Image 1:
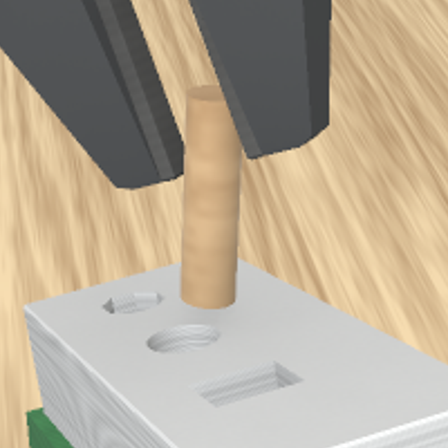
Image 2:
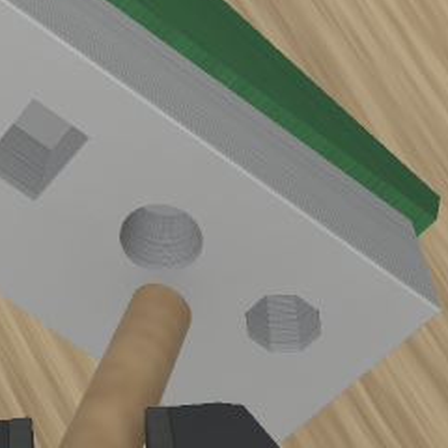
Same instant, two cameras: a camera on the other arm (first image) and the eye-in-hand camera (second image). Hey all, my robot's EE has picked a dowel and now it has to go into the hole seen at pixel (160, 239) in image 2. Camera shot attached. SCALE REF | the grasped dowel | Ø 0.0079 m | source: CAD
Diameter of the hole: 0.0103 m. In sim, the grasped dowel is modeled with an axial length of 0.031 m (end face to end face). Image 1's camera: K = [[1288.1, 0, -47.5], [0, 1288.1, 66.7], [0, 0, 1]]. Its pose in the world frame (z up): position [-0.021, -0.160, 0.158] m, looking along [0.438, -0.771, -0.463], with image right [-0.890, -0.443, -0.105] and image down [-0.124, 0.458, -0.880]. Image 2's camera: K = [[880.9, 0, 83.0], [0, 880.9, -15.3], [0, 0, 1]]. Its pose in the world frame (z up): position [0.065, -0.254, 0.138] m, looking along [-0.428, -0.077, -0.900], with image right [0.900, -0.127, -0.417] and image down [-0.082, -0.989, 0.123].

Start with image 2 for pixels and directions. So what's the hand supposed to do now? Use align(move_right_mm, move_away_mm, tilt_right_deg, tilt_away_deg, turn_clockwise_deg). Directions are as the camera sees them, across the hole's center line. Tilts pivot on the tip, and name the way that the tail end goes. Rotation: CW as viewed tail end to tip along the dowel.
align(-0.8, -8.4, 13, -1, 0)
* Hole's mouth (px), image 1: (183, 338)
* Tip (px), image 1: (207, 296)
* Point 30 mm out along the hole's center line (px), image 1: (144, 129)
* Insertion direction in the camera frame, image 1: [0.20, 0.97, 0.13]
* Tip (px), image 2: (161, 310)
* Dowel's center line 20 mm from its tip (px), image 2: (106, 435)
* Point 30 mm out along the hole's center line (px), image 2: (142, 439)
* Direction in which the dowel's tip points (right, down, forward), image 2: [0.36, -0.34, 0.87]
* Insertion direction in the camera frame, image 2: [0.14, -0.35, 0.92]
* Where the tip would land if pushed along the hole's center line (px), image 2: (162, 294)
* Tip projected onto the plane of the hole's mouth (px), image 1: (211, 315)
